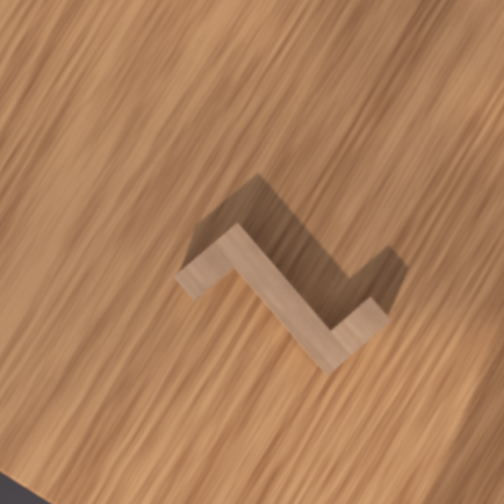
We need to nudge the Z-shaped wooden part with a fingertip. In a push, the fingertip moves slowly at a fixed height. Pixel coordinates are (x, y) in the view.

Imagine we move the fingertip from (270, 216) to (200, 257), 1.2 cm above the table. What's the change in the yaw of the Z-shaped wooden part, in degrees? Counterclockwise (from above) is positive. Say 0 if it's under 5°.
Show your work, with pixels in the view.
In the view, it goes mostly left.
The center of mass is at (282, 299).
The push's line passes above the center of mass.
Pushing left, above the center of mass, turns it counterclockwise.
Answer: 32
